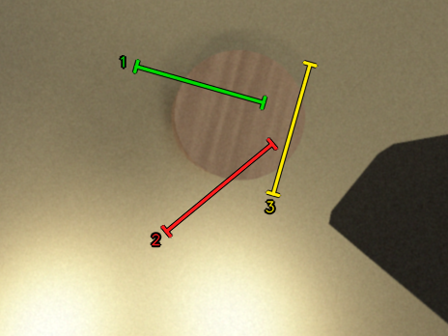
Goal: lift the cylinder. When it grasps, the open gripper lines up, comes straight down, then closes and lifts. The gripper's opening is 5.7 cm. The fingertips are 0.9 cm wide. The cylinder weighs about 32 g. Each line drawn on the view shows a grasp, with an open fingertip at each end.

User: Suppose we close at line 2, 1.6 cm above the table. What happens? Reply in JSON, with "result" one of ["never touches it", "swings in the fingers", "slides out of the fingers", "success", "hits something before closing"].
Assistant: {"result": "hits something before closing"}
